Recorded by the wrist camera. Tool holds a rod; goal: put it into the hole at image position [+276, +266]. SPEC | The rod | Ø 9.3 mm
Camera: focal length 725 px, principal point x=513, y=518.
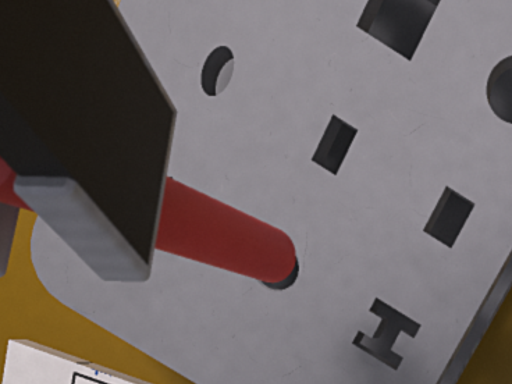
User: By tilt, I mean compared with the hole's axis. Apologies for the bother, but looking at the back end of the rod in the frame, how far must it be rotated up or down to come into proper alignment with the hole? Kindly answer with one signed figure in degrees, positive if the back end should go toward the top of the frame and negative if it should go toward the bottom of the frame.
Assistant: -3°
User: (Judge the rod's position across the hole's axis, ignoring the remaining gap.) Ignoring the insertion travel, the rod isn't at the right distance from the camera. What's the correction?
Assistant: Move it farther from the camera.
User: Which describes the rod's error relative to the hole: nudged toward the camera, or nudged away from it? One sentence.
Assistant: It's nudged toward the camera.
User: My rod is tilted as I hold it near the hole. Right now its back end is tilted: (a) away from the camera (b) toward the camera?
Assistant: a
